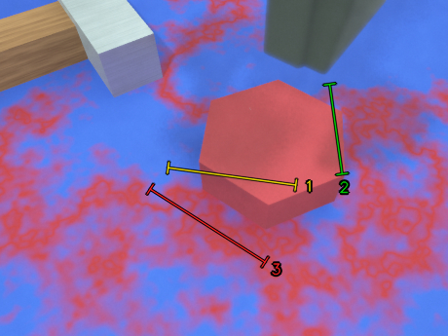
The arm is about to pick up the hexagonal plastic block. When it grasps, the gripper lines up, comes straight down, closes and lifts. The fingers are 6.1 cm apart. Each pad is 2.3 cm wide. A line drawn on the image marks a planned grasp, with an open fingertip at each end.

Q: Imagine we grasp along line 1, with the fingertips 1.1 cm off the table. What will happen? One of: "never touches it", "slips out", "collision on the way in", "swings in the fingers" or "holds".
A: collision on the way in
